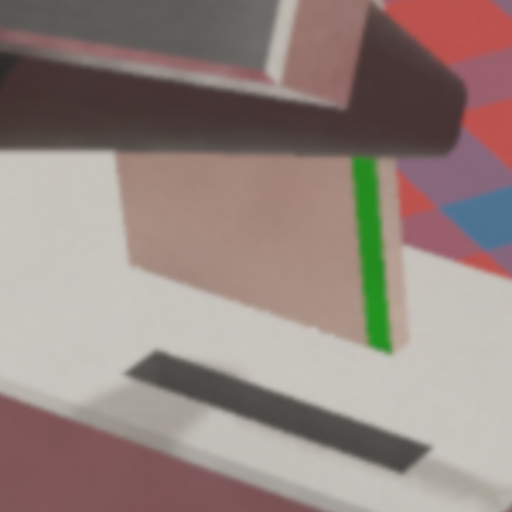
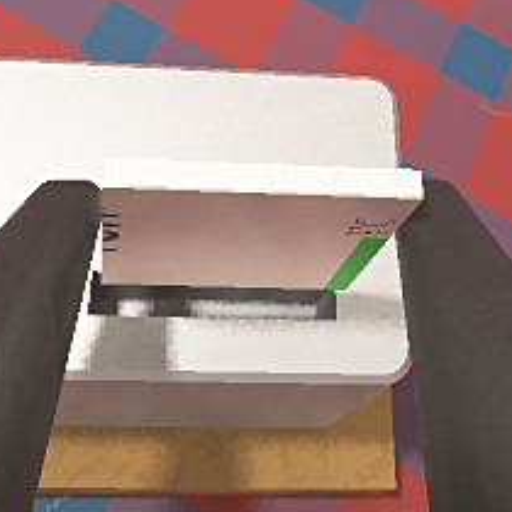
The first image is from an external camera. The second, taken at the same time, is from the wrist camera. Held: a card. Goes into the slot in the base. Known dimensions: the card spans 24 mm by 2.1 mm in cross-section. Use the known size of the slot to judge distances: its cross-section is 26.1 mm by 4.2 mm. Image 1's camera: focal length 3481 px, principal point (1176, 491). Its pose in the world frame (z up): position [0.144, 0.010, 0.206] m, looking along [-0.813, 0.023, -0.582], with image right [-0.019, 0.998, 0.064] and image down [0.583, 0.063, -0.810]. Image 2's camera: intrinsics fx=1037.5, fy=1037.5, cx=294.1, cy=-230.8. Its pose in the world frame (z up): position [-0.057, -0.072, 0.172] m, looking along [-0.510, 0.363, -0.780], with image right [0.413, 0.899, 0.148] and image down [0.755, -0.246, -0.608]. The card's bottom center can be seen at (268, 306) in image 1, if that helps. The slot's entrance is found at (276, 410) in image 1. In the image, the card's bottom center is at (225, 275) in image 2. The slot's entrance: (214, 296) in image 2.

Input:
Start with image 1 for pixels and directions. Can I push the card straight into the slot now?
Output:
Yes. It's lined up and straight, so slide it straight in.
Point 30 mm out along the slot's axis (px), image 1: (240, 64)
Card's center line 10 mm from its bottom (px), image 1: (255, 190)
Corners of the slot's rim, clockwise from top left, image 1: (120, 374), (156, 348), (435, 447), (402, 474)
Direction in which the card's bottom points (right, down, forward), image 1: [-0.06, 0.81, 0.58]
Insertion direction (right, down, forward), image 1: [-0.06, 0.81, 0.58]
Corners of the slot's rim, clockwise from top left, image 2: (91, 271), (335, 277), (336, 321), (86, 315)
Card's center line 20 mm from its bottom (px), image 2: (247, 221)
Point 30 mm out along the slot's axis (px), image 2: (246, 219)
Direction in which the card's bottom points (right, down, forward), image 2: [-0.15, 0.61, 0.78]
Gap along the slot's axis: 9.5 mm
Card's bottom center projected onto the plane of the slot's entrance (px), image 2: (216, 296)
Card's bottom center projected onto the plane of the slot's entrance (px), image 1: (279, 411)
